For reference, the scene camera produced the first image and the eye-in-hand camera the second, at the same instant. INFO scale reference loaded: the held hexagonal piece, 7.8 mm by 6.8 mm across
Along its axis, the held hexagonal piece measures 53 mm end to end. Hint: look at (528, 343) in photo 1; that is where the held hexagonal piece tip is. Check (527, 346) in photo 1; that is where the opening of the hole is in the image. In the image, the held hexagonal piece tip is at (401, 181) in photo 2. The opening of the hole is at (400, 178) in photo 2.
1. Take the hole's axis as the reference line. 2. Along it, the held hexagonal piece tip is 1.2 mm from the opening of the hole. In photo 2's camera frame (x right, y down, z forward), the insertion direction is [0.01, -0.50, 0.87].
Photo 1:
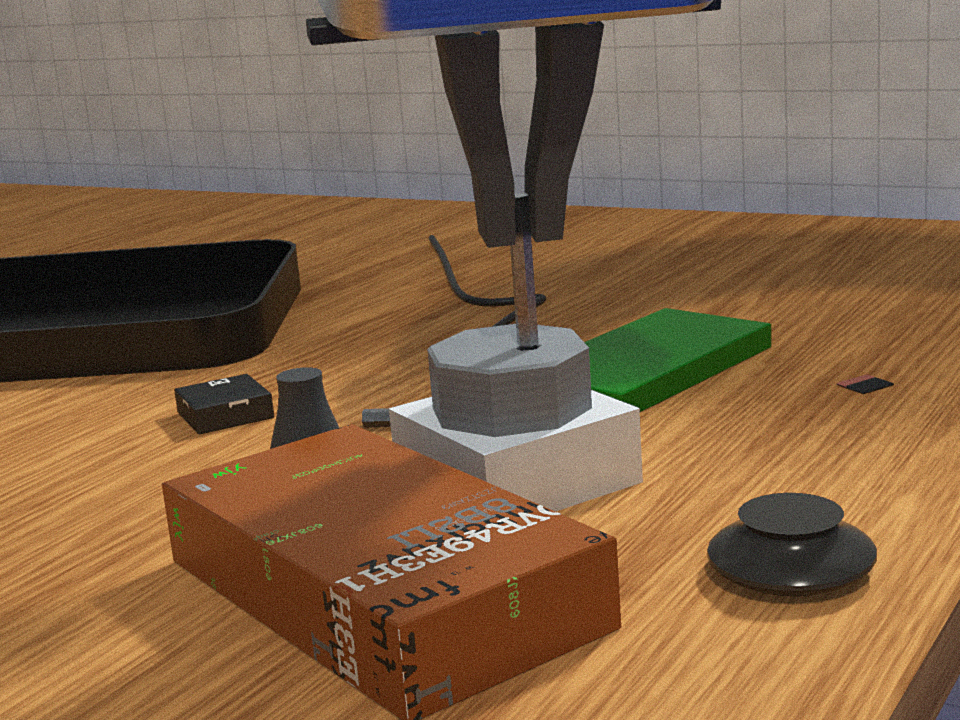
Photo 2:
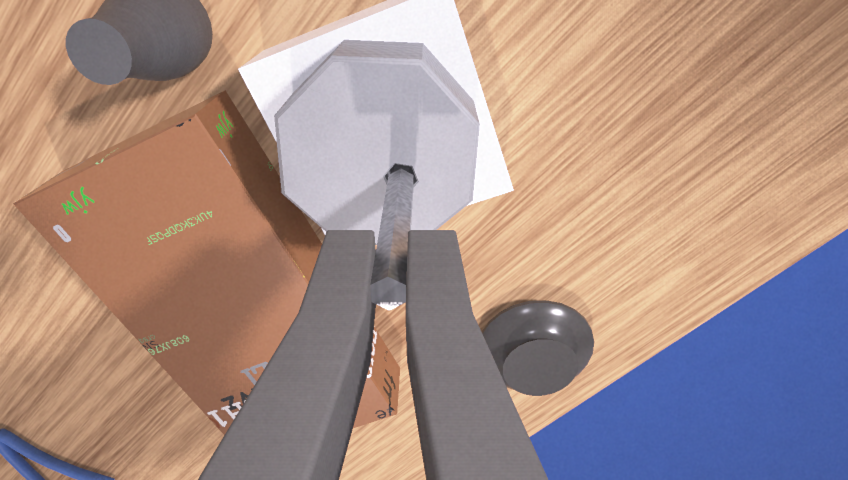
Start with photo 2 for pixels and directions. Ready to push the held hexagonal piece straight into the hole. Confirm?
Not yet. Twist the held hexagonal piece 20° counterclockwise, as seen from its tail end. Then guide it straight in.
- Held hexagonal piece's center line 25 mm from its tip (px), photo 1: (523, 274)
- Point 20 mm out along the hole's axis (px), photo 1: (523, 291)
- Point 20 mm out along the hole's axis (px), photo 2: (397, 211)
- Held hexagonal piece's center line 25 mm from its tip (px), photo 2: (396, 224)
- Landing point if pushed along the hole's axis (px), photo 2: (401, 179)
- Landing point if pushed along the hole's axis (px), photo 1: (528, 346)
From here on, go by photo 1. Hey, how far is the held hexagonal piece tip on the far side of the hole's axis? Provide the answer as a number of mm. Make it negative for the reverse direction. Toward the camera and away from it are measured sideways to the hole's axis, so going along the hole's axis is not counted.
-0.3
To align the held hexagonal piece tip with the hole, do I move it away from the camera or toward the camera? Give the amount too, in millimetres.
Away, 0.3 mm
